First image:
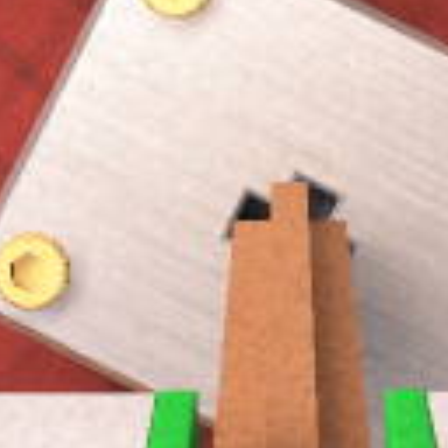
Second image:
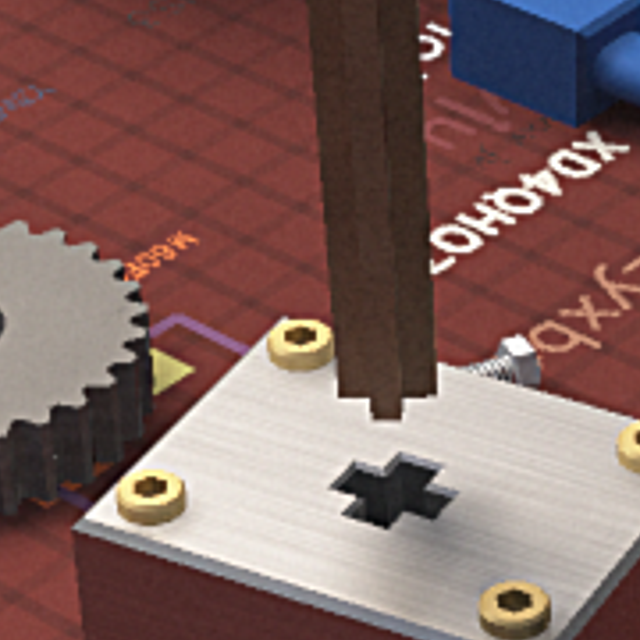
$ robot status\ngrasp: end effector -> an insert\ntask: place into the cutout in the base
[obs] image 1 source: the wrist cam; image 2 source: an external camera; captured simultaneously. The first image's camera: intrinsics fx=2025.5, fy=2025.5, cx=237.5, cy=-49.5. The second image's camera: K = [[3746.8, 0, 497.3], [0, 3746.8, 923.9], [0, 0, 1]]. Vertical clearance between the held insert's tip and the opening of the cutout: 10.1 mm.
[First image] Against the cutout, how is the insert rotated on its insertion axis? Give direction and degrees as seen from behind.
Anticlockwise 27°

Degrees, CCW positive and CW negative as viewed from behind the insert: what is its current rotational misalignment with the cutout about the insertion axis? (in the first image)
27°

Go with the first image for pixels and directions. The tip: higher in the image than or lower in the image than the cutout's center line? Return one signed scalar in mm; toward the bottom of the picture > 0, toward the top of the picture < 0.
-1.7

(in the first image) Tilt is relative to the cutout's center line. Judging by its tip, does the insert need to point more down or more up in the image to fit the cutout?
down

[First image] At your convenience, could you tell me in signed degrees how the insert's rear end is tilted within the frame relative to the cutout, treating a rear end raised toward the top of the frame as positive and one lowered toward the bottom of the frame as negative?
-10°

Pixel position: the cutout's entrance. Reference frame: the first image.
(291, 242)

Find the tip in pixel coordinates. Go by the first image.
(290, 235)

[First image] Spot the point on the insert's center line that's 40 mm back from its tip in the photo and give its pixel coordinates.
(291, 412)

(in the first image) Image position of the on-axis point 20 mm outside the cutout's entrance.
(294, 272)

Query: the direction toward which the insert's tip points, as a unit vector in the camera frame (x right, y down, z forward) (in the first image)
[0.02, -0.14, 0.99]

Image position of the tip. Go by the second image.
(388, 390)

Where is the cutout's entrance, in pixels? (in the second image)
(394, 490)

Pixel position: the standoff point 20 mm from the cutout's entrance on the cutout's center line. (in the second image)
(386, 309)

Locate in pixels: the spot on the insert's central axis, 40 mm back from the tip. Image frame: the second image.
(365, 43)

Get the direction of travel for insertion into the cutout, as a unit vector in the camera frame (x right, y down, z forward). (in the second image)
[0.01, 0.74, 0.68]

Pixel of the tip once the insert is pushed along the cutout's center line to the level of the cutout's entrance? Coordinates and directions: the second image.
(391, 479)

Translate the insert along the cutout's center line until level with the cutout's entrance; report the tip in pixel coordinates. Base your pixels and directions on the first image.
(288, 222)
